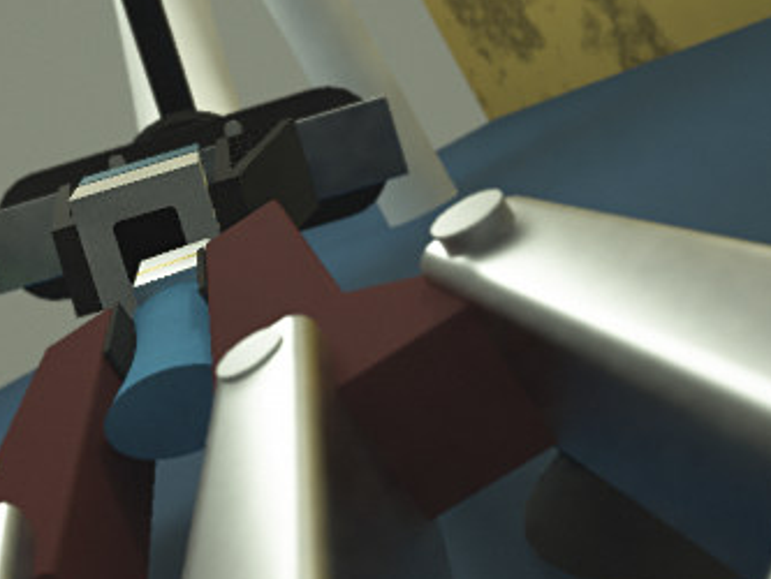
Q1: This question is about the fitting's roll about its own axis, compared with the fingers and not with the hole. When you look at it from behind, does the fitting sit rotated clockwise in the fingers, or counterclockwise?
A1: clockwise

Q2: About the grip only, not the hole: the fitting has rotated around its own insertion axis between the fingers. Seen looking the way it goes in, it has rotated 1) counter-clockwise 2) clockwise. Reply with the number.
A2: 2

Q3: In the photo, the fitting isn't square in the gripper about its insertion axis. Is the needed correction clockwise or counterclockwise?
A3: Counterclockwise

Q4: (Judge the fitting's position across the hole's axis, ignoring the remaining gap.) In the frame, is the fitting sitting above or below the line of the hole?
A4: Above

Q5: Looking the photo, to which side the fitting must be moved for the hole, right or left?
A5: Left

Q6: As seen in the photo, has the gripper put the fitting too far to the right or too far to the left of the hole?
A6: It has put it too far to the right.

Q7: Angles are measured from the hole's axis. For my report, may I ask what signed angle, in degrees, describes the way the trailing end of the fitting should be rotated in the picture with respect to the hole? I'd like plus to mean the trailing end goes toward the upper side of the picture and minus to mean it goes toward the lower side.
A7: -2°

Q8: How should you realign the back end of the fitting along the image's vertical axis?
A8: Tilt it down
